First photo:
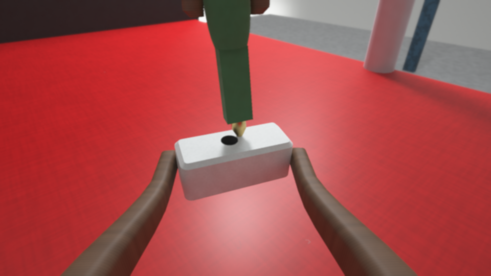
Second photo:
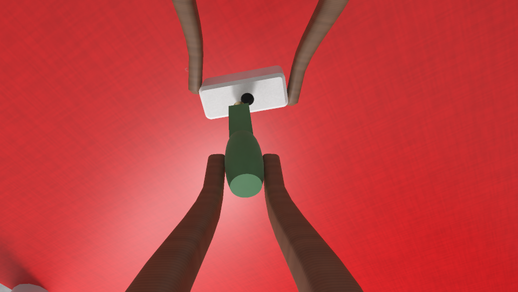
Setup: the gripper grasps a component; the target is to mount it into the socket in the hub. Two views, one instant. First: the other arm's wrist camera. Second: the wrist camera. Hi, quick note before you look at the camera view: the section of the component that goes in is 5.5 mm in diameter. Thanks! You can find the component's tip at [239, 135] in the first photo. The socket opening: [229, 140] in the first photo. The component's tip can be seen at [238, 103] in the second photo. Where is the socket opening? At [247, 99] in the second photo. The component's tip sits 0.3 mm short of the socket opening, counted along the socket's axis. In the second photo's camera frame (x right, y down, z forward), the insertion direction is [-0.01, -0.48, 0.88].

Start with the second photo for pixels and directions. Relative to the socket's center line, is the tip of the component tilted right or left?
Left
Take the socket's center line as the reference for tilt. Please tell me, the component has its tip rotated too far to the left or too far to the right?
Too far to the left.
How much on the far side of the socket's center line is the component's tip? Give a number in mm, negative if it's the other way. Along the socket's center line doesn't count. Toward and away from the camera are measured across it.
+2
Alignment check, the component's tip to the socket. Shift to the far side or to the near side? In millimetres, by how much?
Near side, 2 mm
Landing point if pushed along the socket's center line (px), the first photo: [239, 136]
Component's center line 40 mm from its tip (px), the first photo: [228, 18]
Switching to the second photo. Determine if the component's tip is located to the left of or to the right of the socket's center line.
Left
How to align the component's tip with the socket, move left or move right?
Right
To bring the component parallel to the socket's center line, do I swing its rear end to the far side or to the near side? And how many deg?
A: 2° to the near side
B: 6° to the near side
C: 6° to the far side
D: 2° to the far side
B
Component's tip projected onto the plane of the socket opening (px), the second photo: [238, 103]
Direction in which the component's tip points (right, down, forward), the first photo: [0.08, 0.87, 0.49]
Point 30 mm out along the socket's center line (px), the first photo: [228, 58]
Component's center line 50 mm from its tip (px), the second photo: [244, 171]
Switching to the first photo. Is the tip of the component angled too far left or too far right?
Too far right
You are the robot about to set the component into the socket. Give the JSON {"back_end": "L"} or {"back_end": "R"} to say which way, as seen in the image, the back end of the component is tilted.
{"back_end": "L"}
